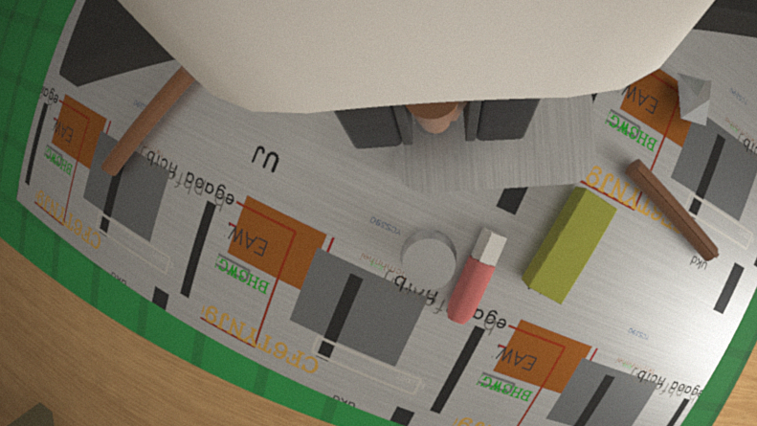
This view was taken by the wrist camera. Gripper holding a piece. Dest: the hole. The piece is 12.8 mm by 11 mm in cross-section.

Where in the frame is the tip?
[435, 117]
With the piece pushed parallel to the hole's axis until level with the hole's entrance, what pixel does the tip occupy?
[433, 122]
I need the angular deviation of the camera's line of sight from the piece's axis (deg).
4 deg
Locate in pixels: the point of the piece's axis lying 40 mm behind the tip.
[433, 107]
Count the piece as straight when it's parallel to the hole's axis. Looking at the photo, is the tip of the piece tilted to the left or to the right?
To the right.
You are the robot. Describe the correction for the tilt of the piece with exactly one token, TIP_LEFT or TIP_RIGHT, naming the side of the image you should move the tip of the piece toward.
TIP_LEFT
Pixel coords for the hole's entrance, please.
[429, 119]
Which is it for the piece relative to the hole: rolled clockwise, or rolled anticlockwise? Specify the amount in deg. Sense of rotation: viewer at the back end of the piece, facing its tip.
0 deg
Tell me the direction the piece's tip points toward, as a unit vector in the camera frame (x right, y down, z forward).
[-0.04, -0.13, 0.99]
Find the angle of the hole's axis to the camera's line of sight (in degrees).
5 deg
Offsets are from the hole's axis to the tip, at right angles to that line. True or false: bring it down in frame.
False
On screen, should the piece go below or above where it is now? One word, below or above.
above
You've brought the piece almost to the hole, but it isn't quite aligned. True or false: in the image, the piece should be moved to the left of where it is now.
True
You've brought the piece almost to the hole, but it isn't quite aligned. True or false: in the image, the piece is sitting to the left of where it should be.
False
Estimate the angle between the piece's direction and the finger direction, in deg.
21 deg
